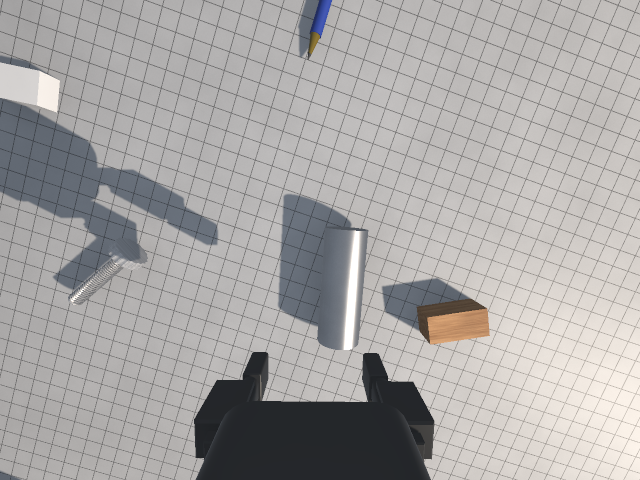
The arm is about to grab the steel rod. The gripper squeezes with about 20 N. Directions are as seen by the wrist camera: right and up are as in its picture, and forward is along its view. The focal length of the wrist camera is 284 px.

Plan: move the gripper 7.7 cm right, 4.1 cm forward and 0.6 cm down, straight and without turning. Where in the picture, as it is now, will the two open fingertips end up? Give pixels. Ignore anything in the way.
(381, 348) and (457, 349)

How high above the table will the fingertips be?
5.1 cm

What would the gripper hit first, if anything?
Nothing

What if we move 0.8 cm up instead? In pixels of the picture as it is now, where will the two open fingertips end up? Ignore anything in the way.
(268, 353) and (362, 354)

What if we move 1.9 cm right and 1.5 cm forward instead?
(302, 355) and (388, 356)
